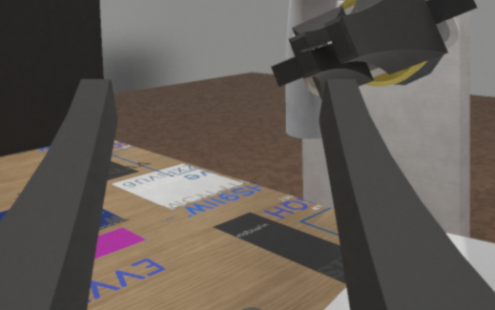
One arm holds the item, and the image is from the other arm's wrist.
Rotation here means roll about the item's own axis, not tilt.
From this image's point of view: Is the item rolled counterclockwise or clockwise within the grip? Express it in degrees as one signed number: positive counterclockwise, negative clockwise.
-5

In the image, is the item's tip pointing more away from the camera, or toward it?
Toward

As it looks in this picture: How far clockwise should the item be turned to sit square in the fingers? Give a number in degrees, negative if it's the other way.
-5

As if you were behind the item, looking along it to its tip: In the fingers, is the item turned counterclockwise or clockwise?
Counterclockwise
